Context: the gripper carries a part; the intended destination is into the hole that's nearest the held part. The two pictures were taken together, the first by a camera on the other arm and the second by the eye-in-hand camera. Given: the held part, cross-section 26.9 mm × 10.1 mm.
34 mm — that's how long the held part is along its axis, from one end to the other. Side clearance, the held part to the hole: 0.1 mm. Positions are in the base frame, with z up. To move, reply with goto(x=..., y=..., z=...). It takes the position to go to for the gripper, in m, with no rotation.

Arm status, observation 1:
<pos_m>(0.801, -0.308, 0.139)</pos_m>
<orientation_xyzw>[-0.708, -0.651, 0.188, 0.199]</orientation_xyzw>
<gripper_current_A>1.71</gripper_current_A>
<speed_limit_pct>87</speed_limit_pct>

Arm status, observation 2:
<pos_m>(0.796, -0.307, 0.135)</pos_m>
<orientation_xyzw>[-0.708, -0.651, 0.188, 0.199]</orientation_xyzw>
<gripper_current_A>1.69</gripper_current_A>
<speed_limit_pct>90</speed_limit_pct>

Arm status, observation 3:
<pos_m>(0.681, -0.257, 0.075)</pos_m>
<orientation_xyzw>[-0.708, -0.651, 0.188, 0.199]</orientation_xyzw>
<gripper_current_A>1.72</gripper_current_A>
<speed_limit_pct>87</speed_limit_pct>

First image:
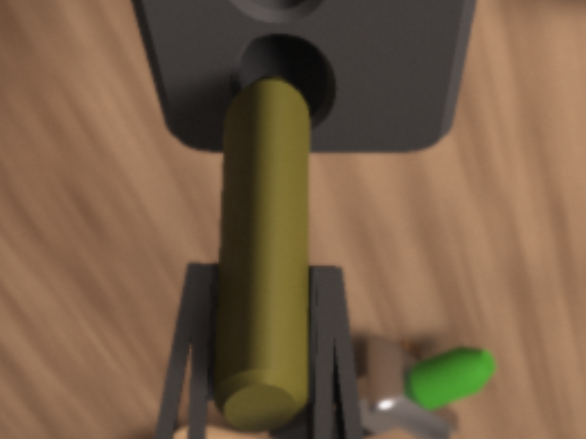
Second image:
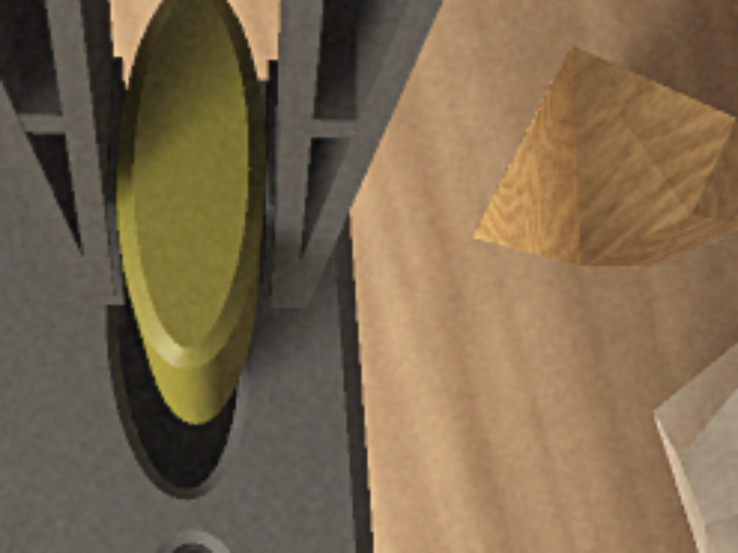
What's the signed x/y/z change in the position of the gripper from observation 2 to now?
(-0.115, 0.050, -0.060)

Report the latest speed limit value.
87%
